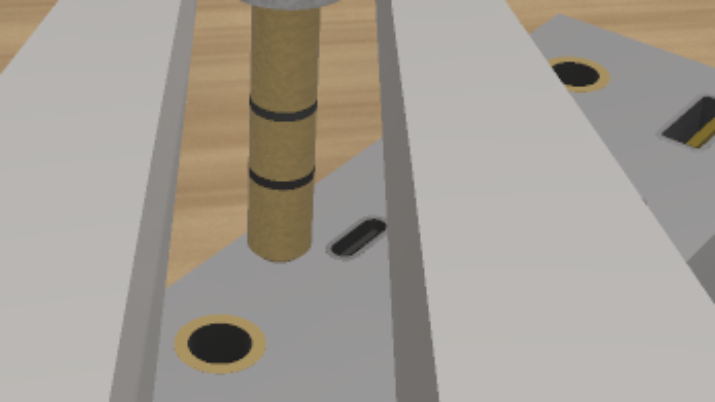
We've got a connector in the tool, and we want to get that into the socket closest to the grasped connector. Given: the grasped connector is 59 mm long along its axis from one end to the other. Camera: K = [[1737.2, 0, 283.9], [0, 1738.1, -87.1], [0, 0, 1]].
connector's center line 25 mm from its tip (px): (285, 24)
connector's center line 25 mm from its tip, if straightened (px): (285, 24)
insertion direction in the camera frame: [-0.03, 0.91, 0.41]
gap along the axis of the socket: 11.9 mm
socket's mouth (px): (220, 343)
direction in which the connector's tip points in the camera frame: [-0.03, 0.91, 0.41]
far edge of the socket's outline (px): (220, 323)
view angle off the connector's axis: 55 deg
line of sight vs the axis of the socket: 52 deg
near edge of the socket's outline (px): (219, 364)
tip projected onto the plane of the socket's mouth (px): (276, 347)
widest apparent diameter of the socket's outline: 65 px
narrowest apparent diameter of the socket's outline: 41 px

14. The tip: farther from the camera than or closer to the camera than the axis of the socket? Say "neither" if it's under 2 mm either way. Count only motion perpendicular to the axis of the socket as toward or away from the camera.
neither

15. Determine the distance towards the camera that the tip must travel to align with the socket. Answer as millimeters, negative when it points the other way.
-0.4
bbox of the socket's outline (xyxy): [187, 323, 252, 364]
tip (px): (279, 249)
